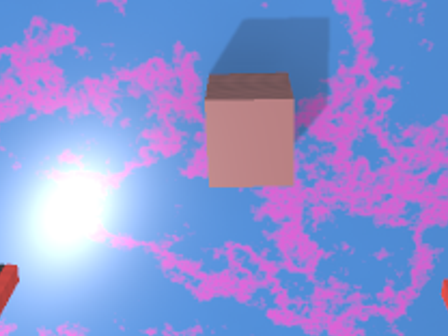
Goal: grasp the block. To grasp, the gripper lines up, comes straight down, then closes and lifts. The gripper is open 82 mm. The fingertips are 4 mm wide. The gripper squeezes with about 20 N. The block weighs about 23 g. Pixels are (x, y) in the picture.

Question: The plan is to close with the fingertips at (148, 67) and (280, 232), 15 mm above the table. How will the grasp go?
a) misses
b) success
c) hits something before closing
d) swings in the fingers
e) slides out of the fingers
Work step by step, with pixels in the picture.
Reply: Way in: clear.
The fingers overlap it by 10 mm from their tips.
They meet a corner or a slope.
That's too steep for friction to hold.
Answer: e
